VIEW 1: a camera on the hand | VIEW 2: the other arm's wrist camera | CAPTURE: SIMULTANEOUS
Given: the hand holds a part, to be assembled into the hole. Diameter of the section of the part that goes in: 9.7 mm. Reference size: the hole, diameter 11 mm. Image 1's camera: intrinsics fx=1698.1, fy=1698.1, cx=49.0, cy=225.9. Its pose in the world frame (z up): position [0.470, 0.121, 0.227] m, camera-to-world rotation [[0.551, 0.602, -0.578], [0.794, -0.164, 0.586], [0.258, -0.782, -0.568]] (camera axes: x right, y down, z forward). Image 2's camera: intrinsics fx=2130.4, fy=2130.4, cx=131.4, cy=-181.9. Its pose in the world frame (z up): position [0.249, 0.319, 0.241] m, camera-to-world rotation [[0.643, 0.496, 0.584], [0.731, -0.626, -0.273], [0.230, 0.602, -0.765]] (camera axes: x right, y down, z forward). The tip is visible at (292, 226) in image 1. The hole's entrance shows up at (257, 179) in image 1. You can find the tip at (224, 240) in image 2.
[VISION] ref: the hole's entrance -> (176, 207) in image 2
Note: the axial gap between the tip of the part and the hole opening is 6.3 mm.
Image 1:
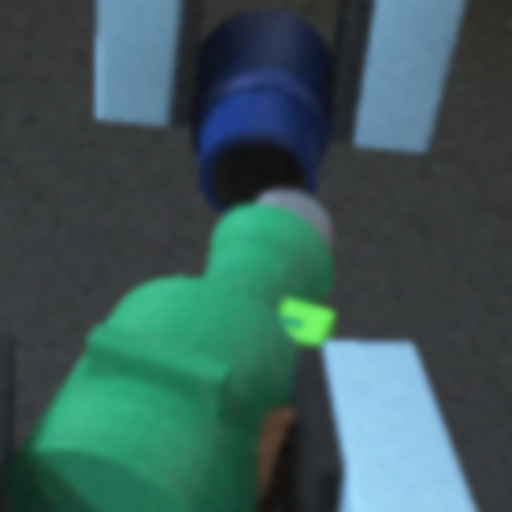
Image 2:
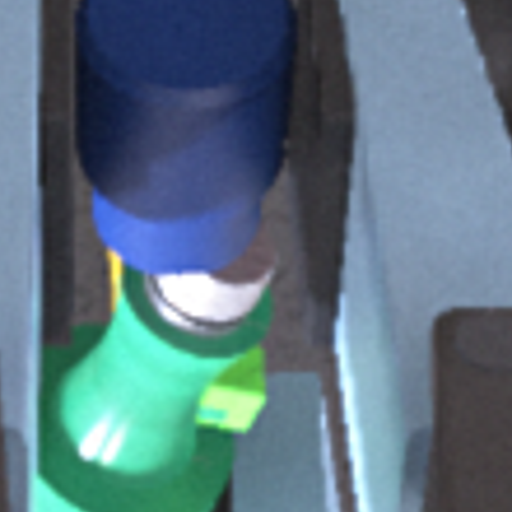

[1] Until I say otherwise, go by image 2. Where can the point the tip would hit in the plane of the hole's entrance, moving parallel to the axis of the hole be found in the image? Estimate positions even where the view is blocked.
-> (227, 195)
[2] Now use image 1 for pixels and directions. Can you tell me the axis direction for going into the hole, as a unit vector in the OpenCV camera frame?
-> [0.13, -0.63, 0.76]
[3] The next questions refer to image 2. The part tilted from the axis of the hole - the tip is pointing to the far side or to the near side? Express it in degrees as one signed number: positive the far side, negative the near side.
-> 5
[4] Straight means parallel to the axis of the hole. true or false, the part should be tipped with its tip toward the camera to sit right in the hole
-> true
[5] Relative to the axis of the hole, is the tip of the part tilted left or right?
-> right
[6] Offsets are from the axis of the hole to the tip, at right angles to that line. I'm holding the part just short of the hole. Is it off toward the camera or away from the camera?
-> It's off away from the camera.
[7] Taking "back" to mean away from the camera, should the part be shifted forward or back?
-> forward
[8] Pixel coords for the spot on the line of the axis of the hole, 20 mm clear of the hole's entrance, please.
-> (169, 344)
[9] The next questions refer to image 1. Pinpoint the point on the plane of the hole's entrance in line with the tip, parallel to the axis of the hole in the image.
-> (293, 191)
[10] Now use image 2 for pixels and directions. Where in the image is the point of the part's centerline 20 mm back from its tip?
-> (148, 377)
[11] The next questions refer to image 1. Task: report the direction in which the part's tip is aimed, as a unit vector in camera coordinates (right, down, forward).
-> [0.42, -0.52, 0.74]
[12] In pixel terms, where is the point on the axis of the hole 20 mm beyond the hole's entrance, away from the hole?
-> (250, 295)
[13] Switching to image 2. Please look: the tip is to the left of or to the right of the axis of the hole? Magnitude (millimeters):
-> right, 4.1 mm
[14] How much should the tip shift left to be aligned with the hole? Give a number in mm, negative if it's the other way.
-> 4.1
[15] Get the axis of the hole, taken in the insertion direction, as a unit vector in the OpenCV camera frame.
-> [0.02, -0.73, -0.69]
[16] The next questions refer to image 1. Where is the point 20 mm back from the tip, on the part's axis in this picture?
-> (231, 327)
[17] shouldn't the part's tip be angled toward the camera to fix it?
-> yes
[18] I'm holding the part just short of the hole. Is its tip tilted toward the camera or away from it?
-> Away from the camera.
